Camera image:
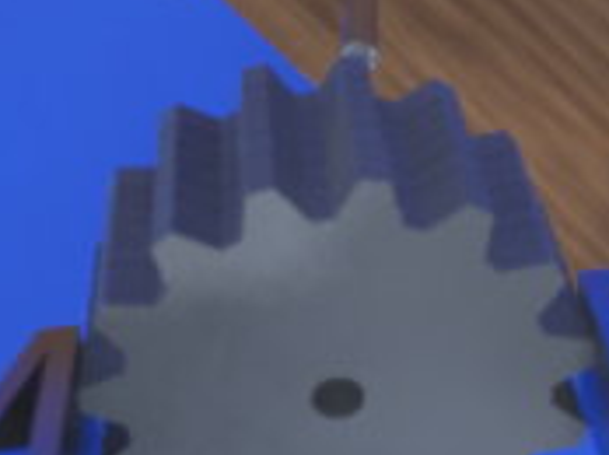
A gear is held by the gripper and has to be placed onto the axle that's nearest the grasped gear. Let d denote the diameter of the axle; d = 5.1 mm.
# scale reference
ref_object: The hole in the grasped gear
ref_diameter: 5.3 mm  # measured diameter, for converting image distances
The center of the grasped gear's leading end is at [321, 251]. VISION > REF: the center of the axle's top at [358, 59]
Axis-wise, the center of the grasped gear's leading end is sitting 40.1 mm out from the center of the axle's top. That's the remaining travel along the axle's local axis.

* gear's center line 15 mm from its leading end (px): [331, 341]
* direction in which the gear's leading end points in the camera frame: [-0.02, -0.38, 0.92]
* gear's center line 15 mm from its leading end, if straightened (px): [313, 346]
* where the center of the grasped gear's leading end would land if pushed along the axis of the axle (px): [337, 59]

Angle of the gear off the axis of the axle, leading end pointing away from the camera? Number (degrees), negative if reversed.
4

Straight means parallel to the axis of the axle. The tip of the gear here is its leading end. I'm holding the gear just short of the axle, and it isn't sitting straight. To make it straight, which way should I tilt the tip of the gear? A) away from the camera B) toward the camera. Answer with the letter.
B

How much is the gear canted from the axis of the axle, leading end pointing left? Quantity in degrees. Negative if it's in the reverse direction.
7

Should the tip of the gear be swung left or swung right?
It should be swung right.

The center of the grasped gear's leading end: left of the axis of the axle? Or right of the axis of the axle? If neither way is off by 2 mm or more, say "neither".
left

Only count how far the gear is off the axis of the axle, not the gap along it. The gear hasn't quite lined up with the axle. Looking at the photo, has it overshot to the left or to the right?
It has overshot to the left.

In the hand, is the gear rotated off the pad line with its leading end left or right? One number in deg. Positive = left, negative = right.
0
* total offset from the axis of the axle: 3.0 mm
